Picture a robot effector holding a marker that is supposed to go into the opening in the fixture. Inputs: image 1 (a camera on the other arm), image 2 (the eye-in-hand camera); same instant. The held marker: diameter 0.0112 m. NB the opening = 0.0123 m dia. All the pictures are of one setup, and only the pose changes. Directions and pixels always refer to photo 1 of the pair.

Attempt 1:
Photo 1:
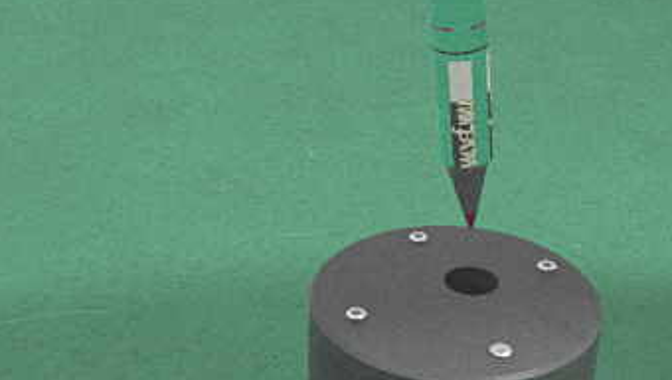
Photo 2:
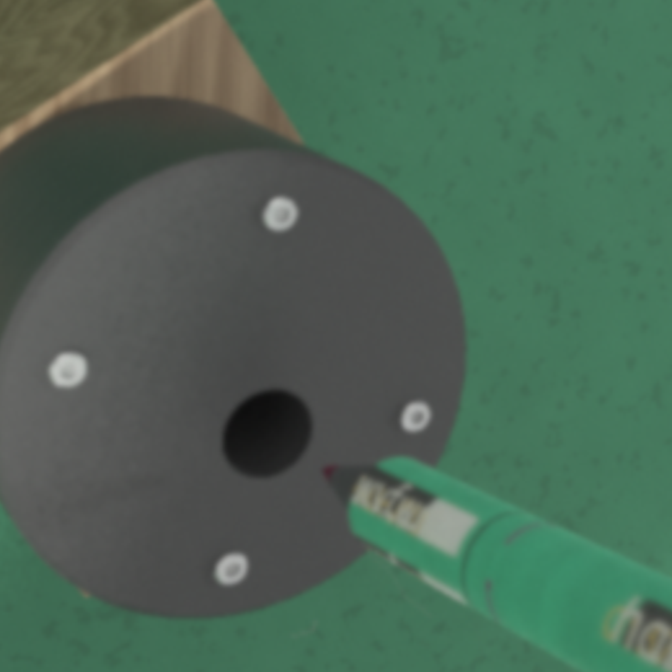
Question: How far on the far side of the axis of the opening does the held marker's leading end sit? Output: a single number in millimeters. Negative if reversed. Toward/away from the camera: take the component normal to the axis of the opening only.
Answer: 3
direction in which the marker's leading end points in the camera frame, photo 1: [0.08, 0.88, 0.47]

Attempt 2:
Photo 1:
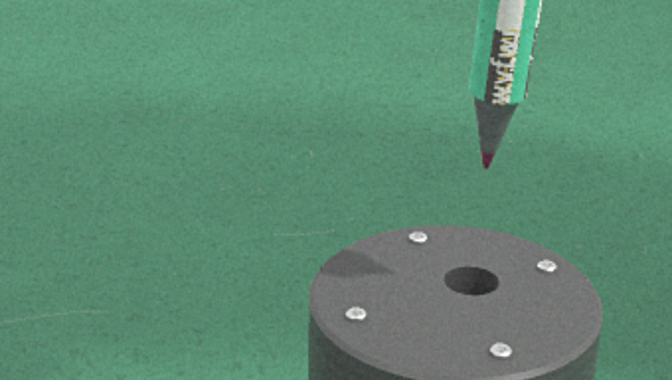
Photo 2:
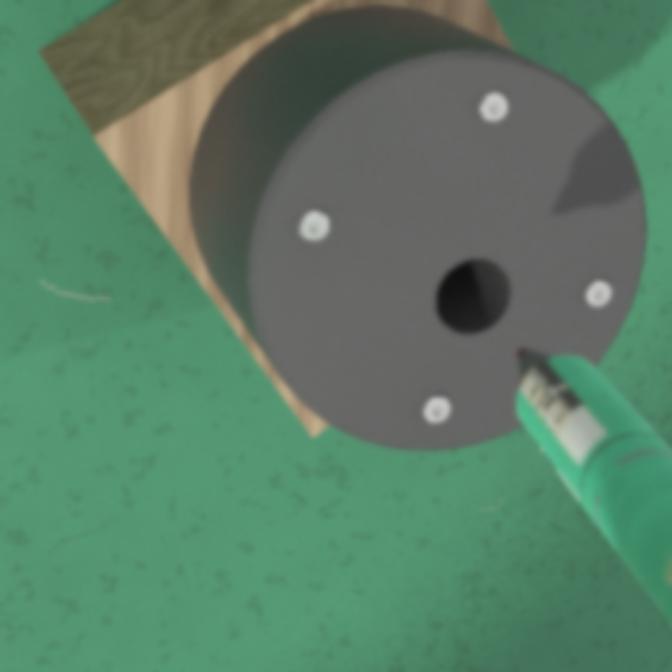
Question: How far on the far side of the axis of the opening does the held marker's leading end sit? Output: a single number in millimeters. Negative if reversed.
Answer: -5
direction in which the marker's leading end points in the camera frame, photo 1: [-0.09, 0.84, 0.53]

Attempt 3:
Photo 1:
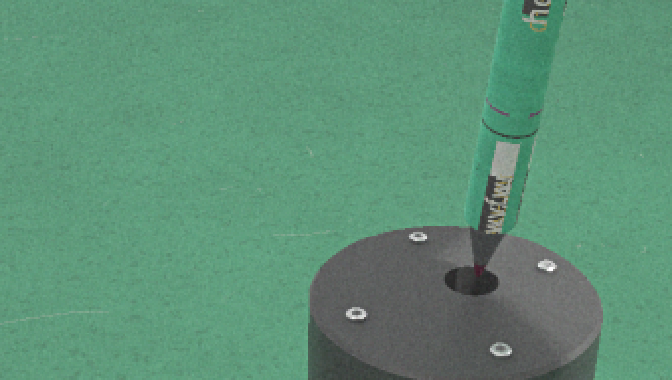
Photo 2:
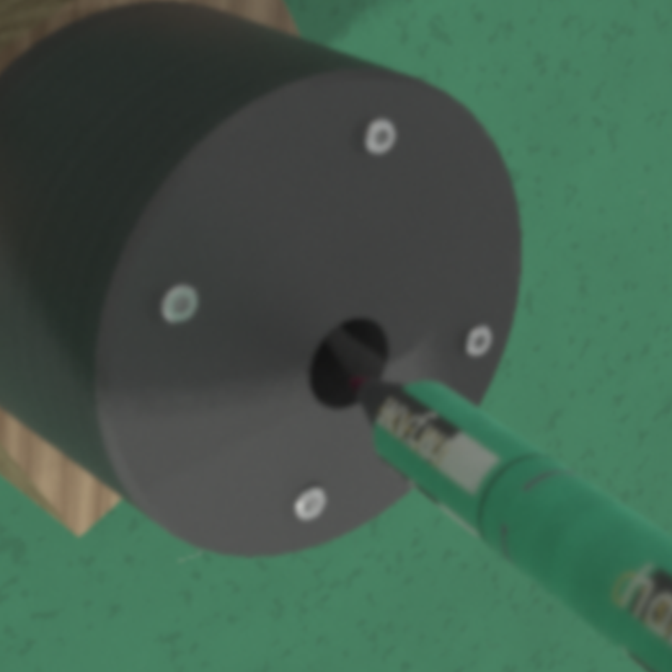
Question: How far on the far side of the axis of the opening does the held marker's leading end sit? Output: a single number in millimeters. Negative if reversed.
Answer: 2
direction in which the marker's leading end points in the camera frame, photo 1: [-0.11, 0.77, 0.63]

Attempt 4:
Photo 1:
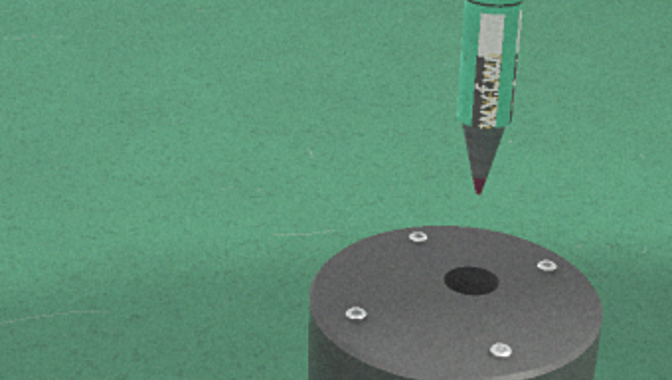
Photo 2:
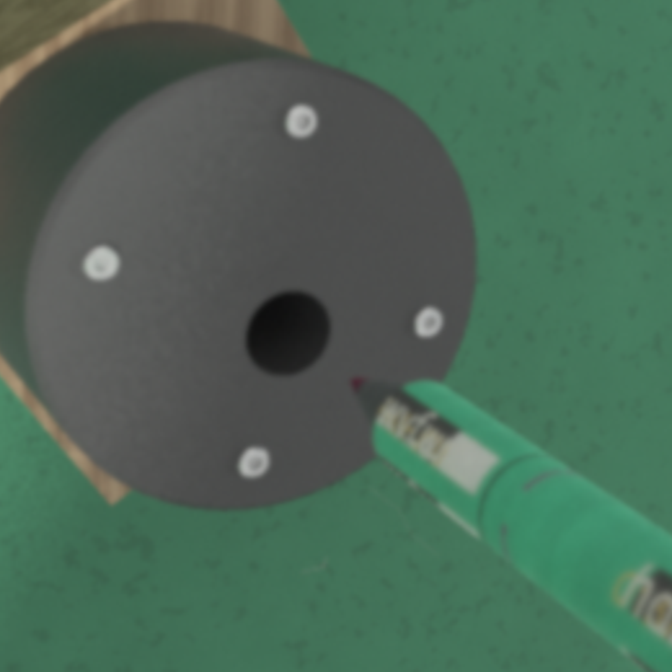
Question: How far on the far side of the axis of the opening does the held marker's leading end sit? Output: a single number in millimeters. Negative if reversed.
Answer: 0
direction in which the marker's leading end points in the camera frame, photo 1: [-0.04, 0.89, 0.44]

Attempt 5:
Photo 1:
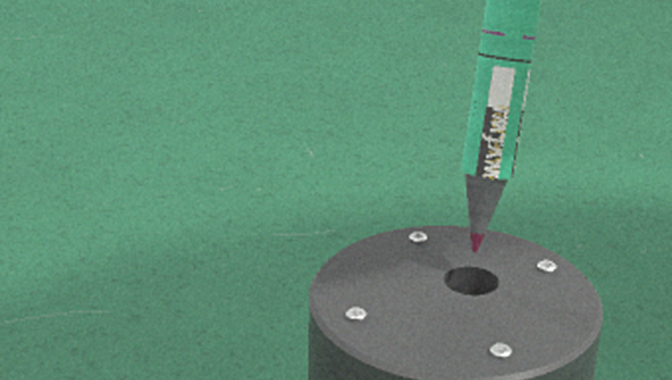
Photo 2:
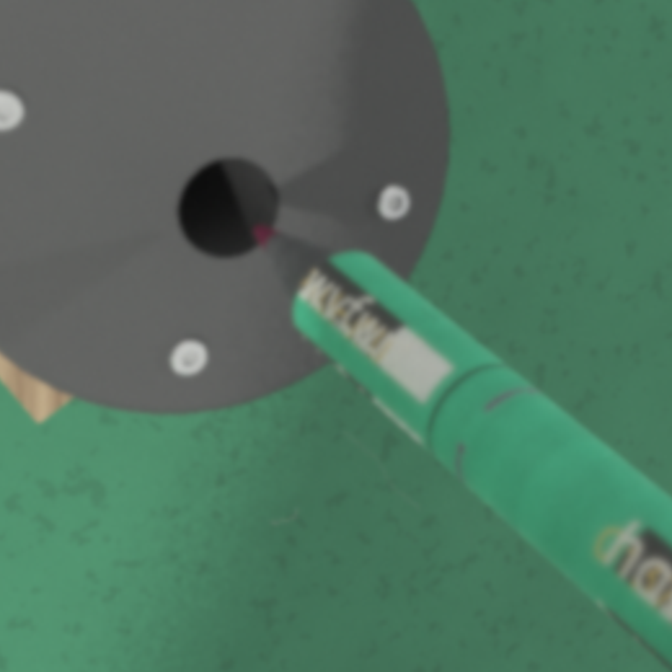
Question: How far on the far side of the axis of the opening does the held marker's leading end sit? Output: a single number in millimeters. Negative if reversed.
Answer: 1
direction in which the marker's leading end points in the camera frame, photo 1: [-0.14, 0.97, 0.19]
